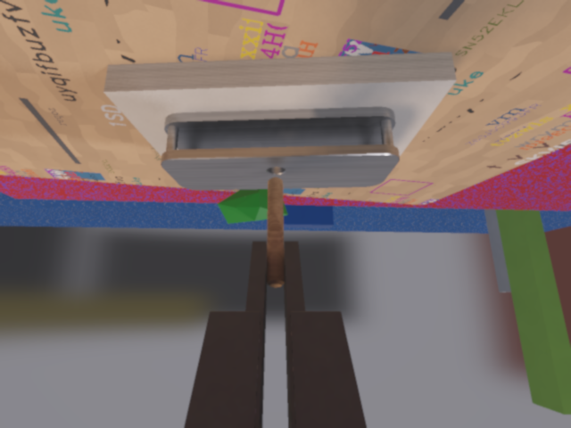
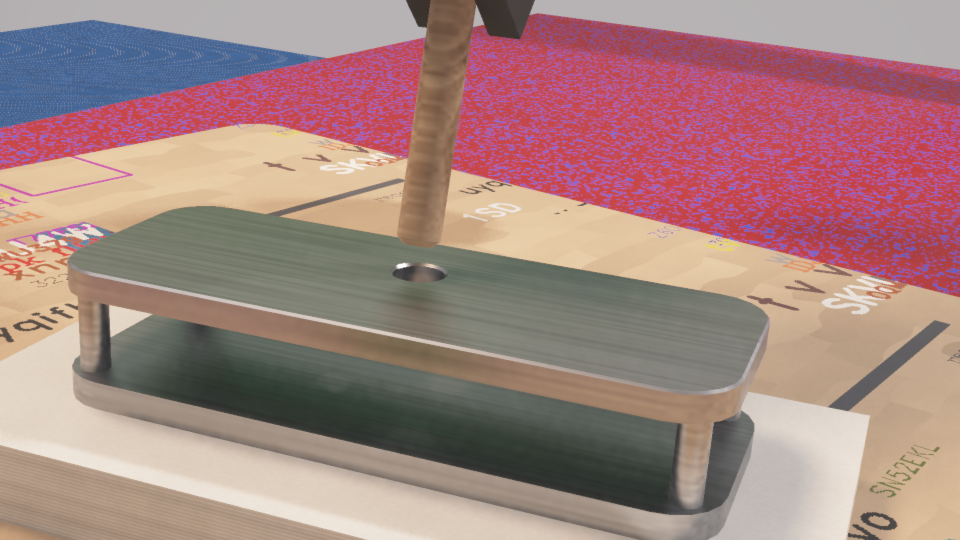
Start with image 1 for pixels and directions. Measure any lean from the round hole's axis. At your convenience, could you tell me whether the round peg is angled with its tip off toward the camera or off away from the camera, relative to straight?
Away

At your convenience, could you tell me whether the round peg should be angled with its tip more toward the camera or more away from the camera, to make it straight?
Toward
